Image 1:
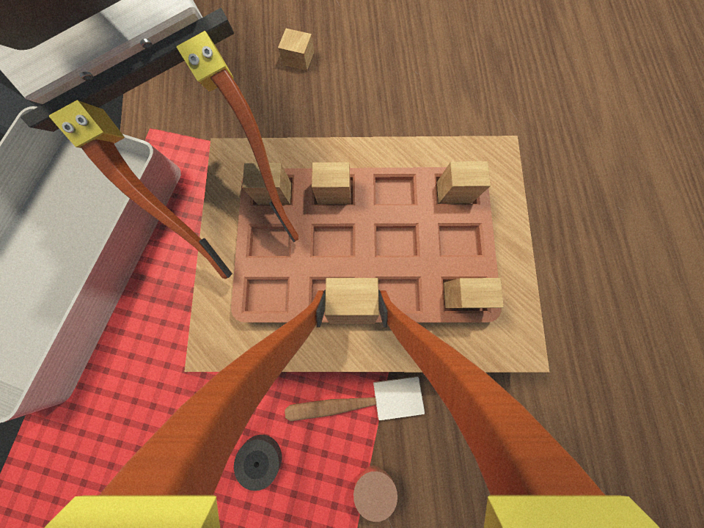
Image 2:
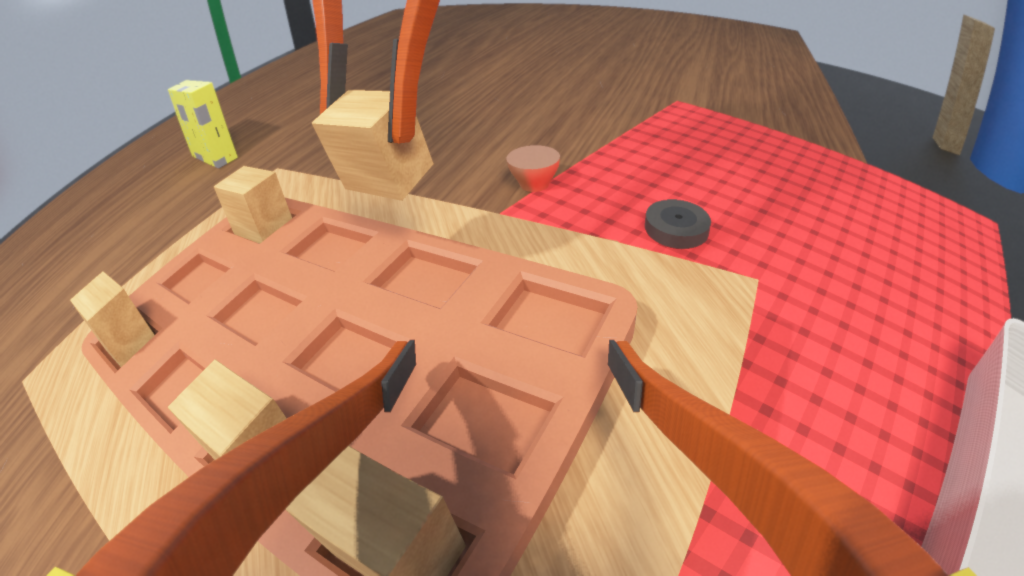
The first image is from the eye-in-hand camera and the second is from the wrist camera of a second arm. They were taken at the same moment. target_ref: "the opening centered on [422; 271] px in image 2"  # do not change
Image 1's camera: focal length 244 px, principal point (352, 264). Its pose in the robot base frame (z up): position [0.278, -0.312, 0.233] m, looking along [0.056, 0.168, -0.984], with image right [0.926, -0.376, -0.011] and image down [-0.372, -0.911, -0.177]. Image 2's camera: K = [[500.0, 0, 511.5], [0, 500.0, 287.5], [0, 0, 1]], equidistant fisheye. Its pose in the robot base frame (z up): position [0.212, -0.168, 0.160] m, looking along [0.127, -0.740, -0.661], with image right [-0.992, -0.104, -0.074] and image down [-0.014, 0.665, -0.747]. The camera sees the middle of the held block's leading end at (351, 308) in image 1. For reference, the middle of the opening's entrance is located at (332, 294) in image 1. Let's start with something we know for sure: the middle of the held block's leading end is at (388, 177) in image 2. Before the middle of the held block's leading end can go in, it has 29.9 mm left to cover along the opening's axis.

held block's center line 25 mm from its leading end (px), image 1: (351, 298)
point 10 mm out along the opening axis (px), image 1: (330, 294)
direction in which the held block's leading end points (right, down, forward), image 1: [0.00, 0.37, 0.93]
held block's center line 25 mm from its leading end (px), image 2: (362, 118)
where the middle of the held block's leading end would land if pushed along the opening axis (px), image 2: (405, 246)
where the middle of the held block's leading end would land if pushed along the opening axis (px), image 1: (352, 308)

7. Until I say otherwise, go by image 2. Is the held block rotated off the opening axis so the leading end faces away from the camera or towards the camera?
away

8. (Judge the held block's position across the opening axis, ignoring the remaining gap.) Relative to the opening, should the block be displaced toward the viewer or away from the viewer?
Toward the viewer

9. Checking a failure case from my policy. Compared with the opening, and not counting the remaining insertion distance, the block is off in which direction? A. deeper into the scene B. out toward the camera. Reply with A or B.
A

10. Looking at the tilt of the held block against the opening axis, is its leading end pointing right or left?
right

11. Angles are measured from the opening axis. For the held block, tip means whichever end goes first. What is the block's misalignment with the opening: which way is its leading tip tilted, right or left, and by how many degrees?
Right, 9 degrees

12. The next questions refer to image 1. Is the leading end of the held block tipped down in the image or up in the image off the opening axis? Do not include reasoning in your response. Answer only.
down

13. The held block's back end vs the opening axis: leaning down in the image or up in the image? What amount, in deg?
up, 12°
